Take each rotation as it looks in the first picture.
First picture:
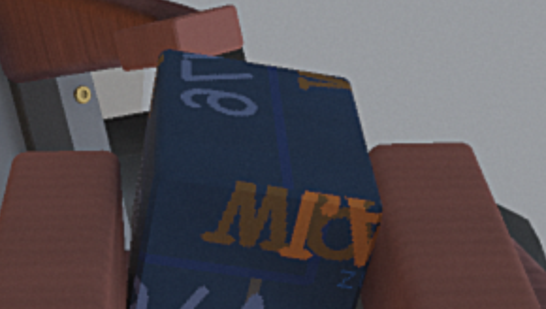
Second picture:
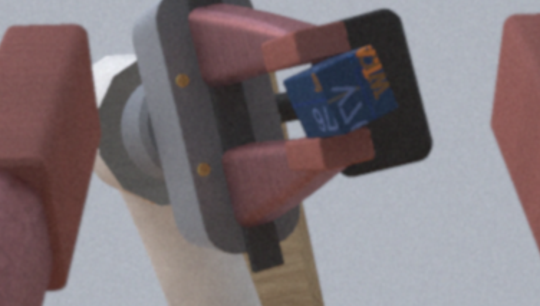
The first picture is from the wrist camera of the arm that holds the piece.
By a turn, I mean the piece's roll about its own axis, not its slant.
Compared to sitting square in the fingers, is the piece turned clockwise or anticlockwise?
Clockwise
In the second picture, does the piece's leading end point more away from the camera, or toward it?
Toward
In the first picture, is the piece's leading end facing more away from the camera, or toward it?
Away
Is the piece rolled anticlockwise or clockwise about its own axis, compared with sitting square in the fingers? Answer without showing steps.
Clockwise
